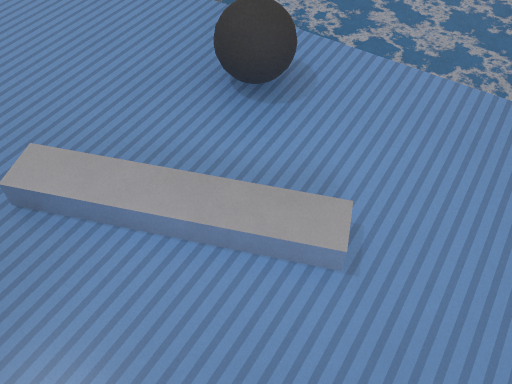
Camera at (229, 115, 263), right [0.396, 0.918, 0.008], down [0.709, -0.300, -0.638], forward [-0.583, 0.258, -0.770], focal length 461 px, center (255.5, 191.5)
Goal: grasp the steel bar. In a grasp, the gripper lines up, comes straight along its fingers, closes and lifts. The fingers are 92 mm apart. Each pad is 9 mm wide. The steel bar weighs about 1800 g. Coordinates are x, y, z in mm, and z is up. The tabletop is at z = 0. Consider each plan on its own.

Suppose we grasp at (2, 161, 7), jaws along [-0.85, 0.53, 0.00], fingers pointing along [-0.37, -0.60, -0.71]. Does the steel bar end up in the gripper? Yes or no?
No

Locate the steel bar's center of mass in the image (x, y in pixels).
(175, 202)

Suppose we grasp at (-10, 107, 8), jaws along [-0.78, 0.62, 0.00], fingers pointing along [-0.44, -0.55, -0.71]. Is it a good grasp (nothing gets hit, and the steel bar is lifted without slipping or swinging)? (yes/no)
no
